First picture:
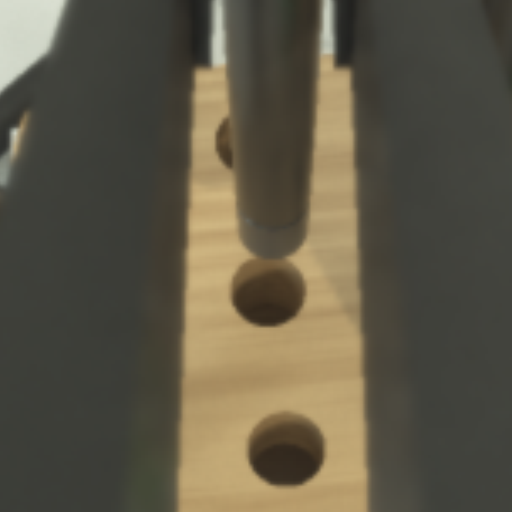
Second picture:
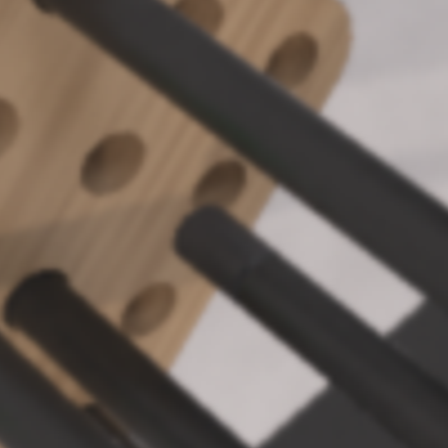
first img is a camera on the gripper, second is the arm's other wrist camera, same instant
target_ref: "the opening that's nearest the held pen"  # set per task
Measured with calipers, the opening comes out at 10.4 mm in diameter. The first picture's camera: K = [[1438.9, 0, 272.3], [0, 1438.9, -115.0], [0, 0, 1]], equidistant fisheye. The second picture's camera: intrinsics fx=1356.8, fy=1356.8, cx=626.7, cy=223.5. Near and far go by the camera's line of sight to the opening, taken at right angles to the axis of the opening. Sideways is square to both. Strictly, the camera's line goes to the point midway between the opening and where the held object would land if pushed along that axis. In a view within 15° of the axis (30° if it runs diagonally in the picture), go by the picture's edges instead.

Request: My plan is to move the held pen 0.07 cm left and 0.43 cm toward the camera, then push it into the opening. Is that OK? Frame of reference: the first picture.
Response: Yes. It's already straight, so go ahead.
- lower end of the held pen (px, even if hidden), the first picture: (272, 228)
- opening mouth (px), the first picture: (268, 290)
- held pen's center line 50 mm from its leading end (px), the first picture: (272, 69)
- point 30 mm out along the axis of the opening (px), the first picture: (267, 222)
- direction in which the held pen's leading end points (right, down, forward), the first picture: [0.00, 0.53, 0.85]
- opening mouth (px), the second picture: (113, 163)
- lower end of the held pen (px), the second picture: (195, 227)
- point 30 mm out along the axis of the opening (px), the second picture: (255, 279)
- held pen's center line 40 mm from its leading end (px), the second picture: (398, 392)
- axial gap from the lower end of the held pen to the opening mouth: 1.43 cm
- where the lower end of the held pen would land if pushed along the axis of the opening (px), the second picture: (131, 175)
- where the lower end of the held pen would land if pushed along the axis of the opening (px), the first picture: (272, 260)
